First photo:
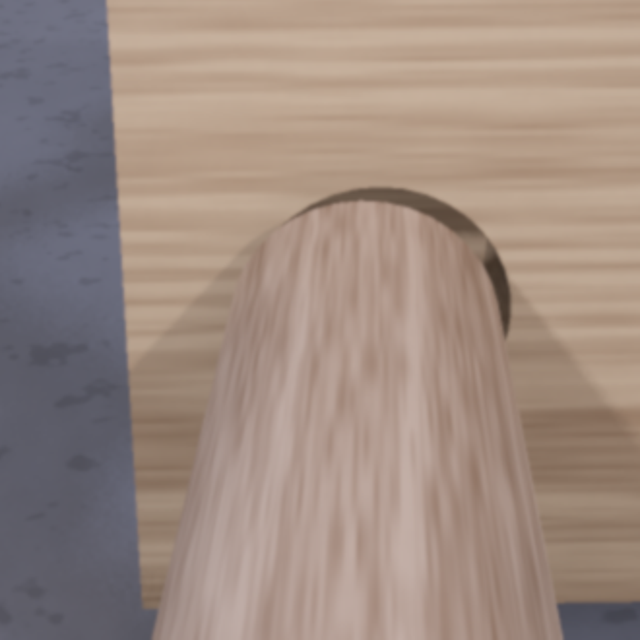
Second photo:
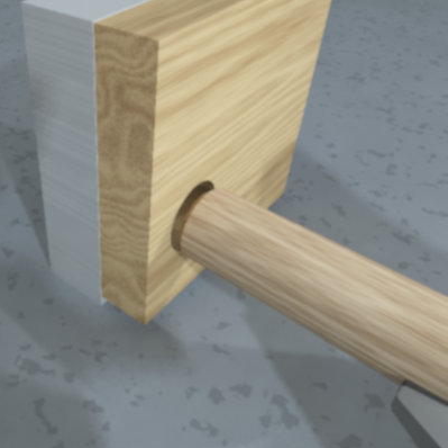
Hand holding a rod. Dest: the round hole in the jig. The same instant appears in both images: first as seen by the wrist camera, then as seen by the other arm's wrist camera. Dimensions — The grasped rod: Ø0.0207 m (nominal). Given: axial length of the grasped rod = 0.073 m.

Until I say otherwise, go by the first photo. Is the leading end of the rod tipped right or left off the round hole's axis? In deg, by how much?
3.3° right

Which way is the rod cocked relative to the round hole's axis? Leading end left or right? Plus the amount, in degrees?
3.3° right

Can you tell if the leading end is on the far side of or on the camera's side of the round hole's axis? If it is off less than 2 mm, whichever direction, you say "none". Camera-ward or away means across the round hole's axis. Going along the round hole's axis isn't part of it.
none

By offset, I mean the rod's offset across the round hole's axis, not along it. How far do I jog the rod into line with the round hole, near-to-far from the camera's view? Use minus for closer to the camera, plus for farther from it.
+1.1 mm

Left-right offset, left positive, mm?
1.1 mm
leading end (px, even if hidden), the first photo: (364, 315)
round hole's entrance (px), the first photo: (377, 312)
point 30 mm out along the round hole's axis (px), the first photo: (406, 528)
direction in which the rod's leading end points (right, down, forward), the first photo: [0.04, -0.34, 0.94]
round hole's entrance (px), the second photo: (193, 216)
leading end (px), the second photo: (199, 219)
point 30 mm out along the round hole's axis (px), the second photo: (296, 266)
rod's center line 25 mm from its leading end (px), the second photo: (282, 265)
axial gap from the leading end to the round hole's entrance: 2.6 mm
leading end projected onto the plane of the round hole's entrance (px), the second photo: (191, 215)
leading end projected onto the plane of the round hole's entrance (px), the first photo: (362, 301)
